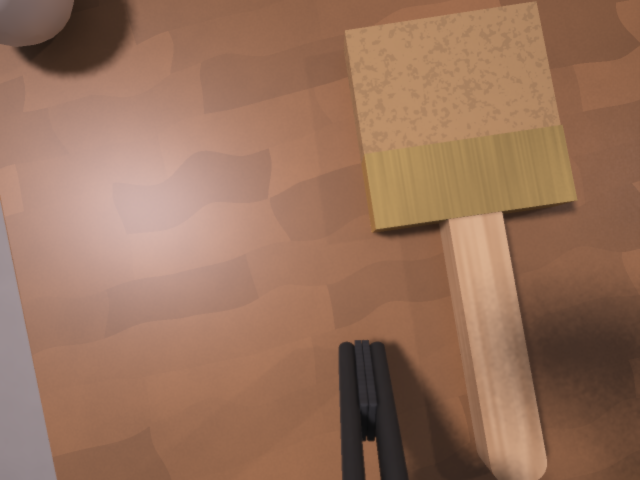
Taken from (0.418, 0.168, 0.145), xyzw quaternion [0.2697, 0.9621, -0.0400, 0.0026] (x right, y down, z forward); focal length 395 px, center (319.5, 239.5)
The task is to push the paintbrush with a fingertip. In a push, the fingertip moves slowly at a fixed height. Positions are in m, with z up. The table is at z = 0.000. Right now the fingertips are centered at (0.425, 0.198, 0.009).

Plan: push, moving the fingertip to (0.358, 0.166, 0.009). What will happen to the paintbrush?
It slides along with almost no turn.

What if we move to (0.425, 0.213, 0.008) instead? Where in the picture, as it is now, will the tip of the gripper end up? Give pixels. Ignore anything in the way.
(383, 392)
